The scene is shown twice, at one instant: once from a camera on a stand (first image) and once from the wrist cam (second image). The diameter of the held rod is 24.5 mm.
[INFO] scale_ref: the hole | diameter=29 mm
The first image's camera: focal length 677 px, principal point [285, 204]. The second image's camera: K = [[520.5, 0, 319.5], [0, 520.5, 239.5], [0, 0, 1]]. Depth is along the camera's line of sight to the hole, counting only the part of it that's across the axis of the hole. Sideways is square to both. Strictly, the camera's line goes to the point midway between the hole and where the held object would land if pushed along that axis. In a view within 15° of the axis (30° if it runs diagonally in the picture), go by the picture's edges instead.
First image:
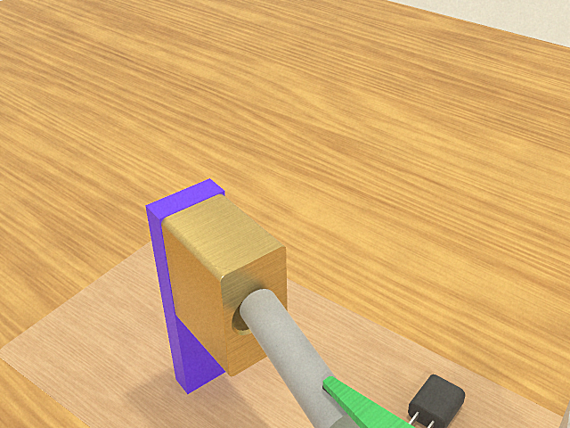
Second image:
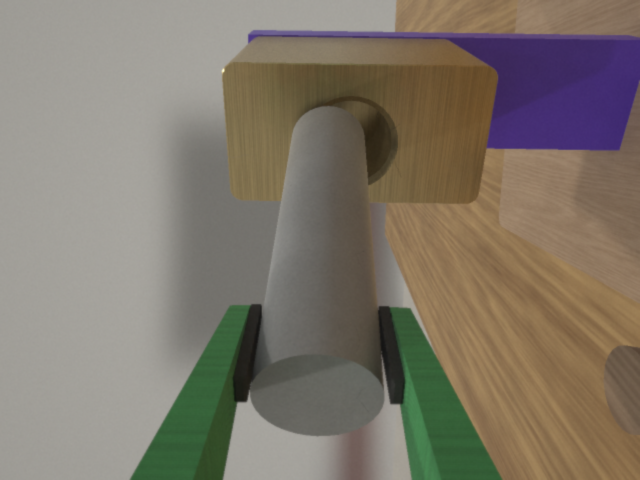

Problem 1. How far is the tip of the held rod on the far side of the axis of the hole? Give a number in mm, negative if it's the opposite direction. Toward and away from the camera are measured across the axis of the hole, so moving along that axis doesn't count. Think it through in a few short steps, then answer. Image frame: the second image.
The second image: tip at [328, 140], hole at [349, 144]
The first image: tip at [257, 305], hole at [253, 313]
Let g be the gap along the axis, d the offset away from the second image's camera, and s the offset to the right in the second image
s ≈ -7.3 mm
In the second image it looks -2.3 mm out along the axis: 0.3 g + 0.95 d + 0.06 s = -2.3
In the first image it looks -1.5 mm out along the axis: 0.81 g - 0.23 d + 0.54 s = -1.5
Solving: g = 2.3 mm, d = -2.7 mm
Final answer: -2.7

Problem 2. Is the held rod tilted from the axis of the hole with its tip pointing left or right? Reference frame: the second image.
Right

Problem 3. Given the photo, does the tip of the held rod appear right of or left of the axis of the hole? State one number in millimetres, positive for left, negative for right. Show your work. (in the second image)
Tip at [328, 140], hole at [349, 144]
Gap along the axis ≈ 2.3 mm
Pushed straight in, it lands at [328, 138]
Its miss has a component of 21.4 px left
Scale that way ≈ 2.93 px/mm
Offset = 21.4 / 2.93 = 7.3 mm
Final answer: 7.3

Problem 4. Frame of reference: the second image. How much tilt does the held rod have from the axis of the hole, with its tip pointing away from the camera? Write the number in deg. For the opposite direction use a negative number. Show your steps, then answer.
If it were straight, the held rod would be seen about 17° from end-on
It's seen about 27° from end-on
Its rear end leans 27 - 17 = 10° away from the camera, so its tip points toward the camera
Final answer: -10
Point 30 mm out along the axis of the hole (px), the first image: [282, 341]
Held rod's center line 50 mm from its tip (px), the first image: [296, 360]
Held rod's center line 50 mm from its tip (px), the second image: [324, 228]
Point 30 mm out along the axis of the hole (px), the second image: [353, 176]
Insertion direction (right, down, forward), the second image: [0.01, -0.47, 0.88]
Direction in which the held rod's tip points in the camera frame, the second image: [0.03, -0.61, 0.79]
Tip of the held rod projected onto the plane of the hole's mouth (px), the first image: [255, 303]
